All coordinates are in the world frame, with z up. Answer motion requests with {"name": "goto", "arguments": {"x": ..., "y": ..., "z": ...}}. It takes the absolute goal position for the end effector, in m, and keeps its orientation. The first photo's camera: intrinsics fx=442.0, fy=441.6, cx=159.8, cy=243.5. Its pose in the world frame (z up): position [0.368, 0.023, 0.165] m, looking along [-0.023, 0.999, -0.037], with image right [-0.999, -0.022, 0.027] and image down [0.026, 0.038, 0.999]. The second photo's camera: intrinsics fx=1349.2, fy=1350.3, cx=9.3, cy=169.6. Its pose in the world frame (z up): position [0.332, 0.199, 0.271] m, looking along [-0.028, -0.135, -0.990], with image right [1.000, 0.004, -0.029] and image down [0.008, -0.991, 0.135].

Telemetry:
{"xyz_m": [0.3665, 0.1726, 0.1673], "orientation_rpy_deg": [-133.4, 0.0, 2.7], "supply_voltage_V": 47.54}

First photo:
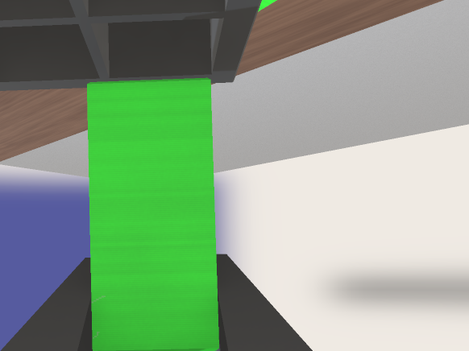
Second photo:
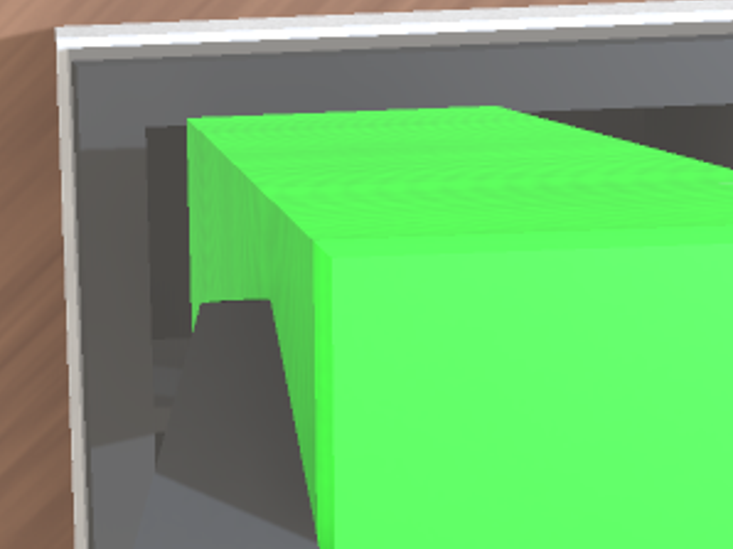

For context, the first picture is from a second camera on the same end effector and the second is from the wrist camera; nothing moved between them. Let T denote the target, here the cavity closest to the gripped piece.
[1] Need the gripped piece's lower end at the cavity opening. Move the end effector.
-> {"name": "goto", "arguments": {"x": 0.3637, "y": 0.1692, "z": 0.1526}}

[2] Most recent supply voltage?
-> 47.54 V

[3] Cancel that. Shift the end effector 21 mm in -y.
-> {"name": "goto", "arguments": {"x": 0.3665, "y": 0.1516, "z": 0.1673}}
